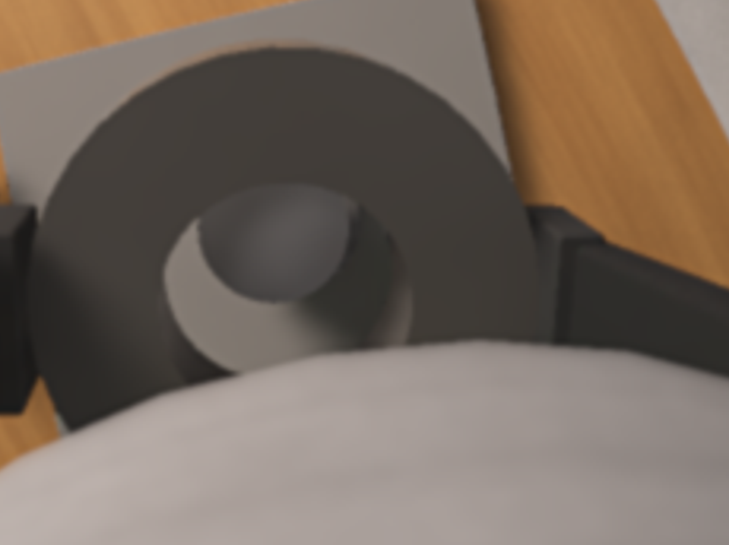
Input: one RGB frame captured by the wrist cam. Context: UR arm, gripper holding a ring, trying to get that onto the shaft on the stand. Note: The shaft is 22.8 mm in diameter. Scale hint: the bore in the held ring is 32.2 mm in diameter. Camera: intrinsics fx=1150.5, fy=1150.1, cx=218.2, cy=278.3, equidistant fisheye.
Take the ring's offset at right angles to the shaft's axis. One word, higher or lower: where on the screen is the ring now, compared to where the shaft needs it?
lower
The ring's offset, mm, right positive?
2 mm
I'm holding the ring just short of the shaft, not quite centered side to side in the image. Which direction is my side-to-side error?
Rightward.
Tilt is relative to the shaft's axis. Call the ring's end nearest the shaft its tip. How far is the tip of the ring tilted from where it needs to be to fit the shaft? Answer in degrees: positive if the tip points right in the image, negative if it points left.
-10°
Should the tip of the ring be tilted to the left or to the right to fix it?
The tip should be tilted to the right.
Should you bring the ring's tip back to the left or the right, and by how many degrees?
The right, 10°
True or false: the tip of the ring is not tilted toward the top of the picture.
False
